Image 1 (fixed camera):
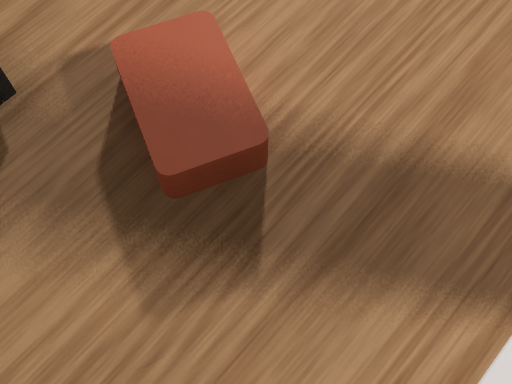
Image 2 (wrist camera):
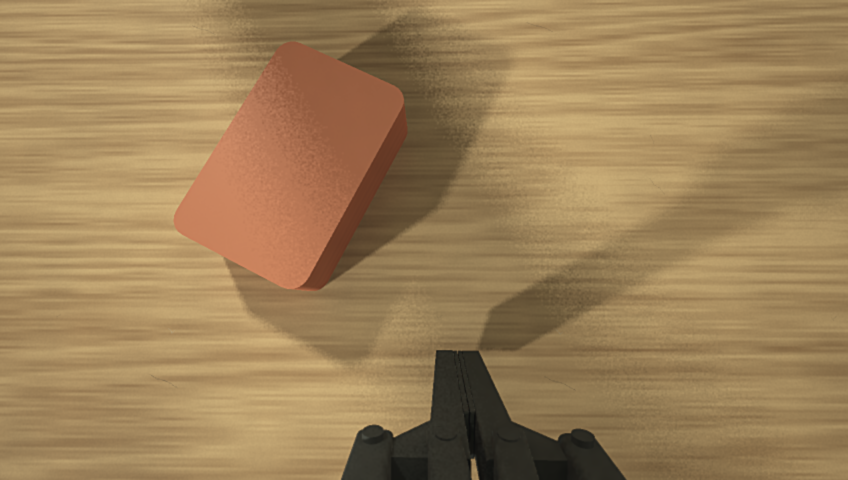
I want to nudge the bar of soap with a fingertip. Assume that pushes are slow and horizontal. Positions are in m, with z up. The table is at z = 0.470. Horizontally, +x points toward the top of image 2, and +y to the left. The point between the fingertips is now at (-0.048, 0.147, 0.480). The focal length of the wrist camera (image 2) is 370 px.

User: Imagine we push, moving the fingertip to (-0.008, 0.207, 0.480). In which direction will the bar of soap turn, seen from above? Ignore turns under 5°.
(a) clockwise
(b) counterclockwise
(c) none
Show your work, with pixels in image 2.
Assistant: The push goes from (457, 366) to (296, 256).
In image 2, it goes mostly left.
The center of mass is at (302, 169).
The push's line passes below the center of mass.
Pushing left, below the center of mass, turns it clockwise.
Answer: a
